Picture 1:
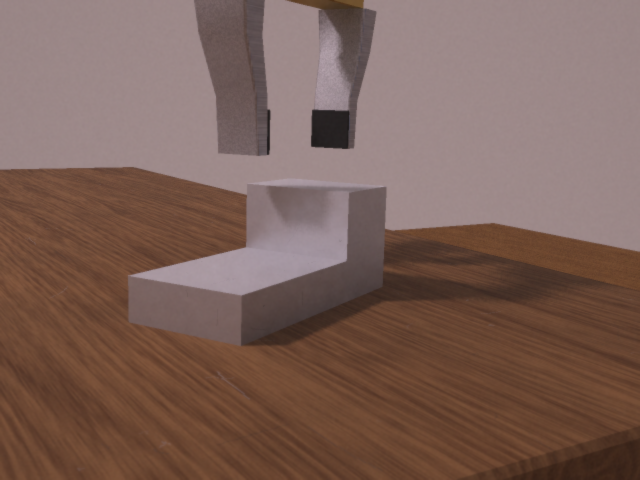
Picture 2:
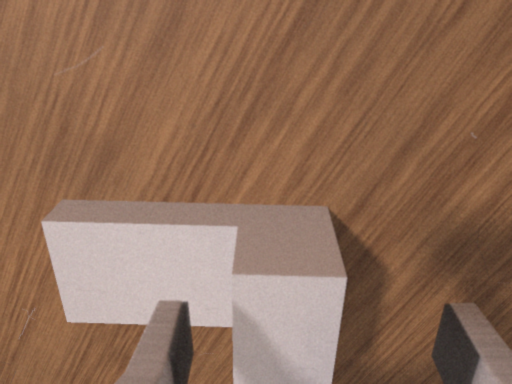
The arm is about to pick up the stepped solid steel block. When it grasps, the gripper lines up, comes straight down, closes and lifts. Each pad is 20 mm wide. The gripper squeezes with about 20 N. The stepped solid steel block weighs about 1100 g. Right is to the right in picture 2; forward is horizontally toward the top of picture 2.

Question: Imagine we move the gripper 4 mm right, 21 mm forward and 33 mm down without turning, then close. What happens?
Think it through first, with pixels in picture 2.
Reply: Open fingertips: [214, 207] and [423, 207]
Their height above the table: 25 mm
Way in: clear.
Between the pads: nothing. They close 3 mm to the side of it.
Answer: The fingers miss it, and close on air.
